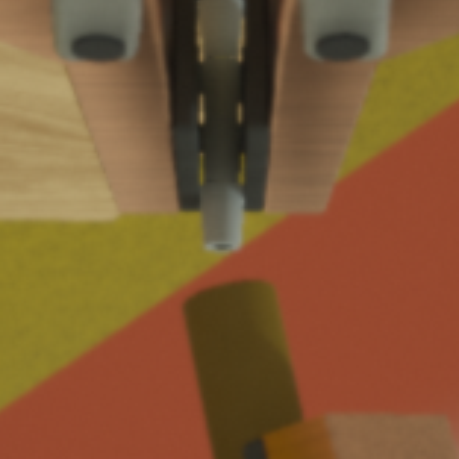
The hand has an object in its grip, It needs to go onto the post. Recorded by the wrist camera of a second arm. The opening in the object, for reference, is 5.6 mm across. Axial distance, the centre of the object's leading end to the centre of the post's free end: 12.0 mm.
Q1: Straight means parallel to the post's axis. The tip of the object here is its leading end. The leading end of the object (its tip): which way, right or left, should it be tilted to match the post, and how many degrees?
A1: Right, 11°

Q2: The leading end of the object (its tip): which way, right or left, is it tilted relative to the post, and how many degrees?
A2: Left, 11°

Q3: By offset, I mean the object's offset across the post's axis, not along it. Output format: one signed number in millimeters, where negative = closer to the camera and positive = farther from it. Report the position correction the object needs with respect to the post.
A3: 29

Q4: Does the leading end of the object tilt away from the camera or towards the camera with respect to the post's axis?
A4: Away

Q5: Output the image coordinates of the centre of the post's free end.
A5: (222, 246)

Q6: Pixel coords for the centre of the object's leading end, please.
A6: (227, 294)

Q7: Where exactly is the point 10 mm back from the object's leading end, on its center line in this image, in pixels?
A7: (250, 398)

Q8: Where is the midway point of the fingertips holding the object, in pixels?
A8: (268, 457)

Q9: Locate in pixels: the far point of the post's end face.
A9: (222, 251)

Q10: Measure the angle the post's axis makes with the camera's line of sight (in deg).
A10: 76°

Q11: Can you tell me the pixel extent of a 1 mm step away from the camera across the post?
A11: 2.2

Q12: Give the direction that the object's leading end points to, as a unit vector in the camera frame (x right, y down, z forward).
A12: [-0.20, -0.96, 0.21]

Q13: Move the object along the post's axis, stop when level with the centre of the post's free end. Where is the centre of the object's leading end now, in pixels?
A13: (227, 169)
